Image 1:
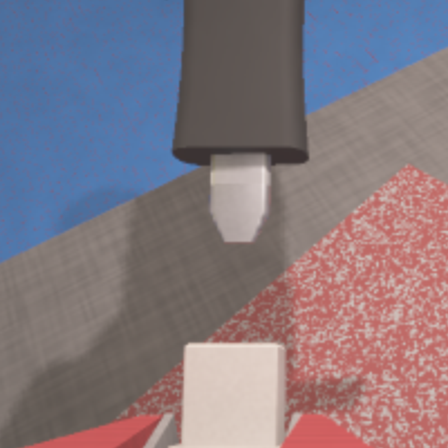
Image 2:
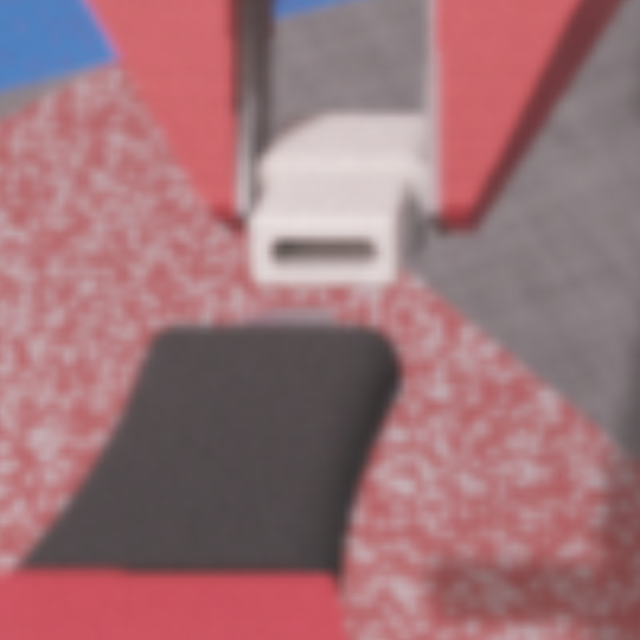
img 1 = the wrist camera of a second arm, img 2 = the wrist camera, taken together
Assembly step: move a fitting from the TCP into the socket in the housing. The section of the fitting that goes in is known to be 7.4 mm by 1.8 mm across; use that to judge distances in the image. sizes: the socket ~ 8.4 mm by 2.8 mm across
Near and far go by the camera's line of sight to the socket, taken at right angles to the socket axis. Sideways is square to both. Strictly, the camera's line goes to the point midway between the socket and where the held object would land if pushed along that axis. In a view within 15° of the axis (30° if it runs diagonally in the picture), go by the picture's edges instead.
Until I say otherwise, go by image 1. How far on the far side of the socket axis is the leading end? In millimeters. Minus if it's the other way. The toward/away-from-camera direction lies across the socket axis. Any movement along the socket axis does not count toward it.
0.0
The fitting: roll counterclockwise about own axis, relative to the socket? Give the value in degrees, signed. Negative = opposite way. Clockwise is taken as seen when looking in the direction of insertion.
0.0
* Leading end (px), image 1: [239, 242]
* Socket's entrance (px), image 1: [236, 344]
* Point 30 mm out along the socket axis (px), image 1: [242, 102]
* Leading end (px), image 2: [299, 312]
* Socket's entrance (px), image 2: [323, 253]
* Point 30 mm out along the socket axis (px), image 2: [255, 415]
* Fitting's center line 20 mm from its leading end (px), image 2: [248, 432]
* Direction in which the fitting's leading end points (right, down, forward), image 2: [0.01, -0.42, 0.91]
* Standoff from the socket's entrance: 12.4 mm
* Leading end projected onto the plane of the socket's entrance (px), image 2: [323, 253]
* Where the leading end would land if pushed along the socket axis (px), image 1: [236, 344]
